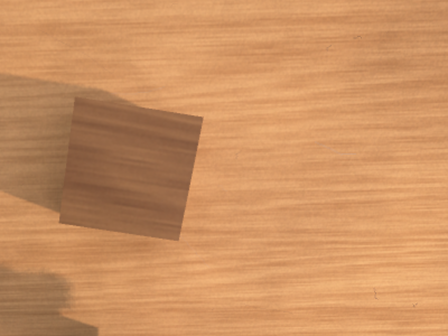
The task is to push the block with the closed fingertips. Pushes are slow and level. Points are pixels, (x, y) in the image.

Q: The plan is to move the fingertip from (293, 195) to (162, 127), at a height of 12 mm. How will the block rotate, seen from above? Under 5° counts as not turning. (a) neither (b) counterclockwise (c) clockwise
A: b
